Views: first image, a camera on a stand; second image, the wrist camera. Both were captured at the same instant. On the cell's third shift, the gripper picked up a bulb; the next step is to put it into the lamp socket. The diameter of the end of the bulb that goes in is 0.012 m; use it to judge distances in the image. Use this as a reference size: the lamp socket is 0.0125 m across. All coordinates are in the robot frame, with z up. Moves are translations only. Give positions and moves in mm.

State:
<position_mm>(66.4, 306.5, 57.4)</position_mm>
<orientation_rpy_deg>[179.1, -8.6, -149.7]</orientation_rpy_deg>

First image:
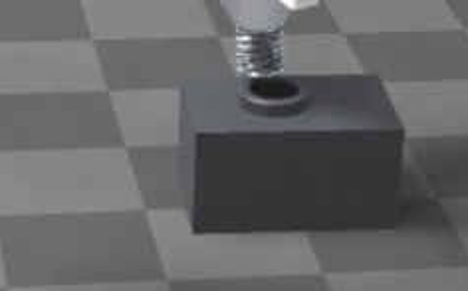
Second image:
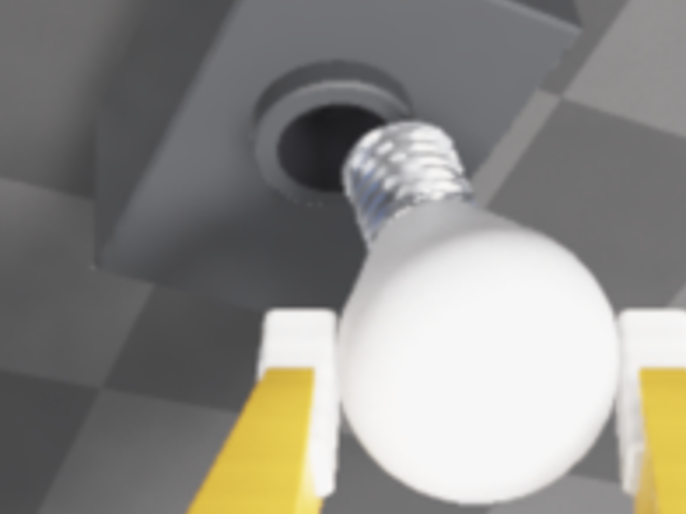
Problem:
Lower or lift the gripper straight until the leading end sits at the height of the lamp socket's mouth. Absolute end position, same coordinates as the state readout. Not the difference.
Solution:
(66.4, 306.5, 55.1)

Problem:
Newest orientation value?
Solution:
[179.1, -8.6, -149.7]

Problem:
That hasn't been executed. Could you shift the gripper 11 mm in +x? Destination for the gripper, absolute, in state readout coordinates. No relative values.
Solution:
(77.4, 306.5, 57.4)
